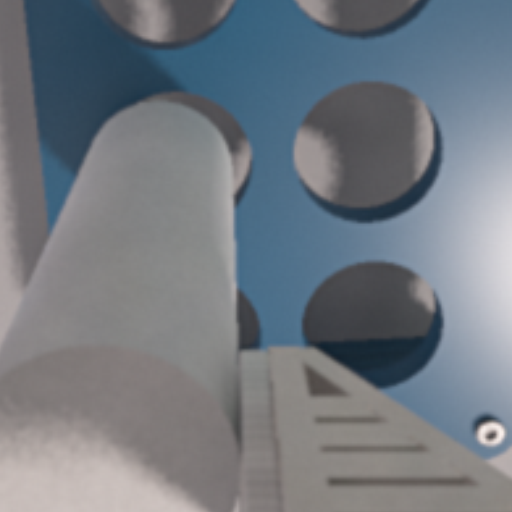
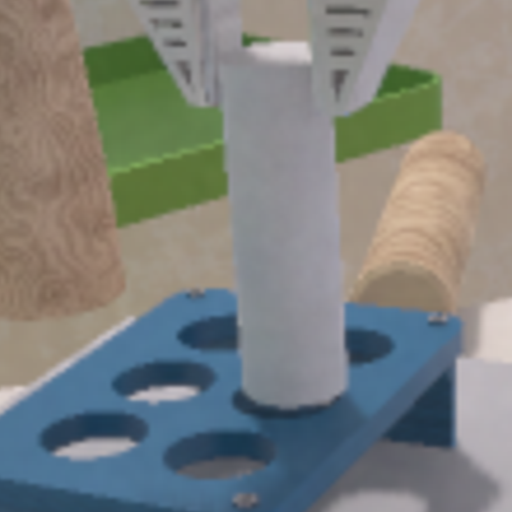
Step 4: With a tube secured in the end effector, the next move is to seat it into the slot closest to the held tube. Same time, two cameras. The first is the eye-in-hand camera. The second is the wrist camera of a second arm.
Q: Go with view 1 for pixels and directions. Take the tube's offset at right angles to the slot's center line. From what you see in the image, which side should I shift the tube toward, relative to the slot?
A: The right
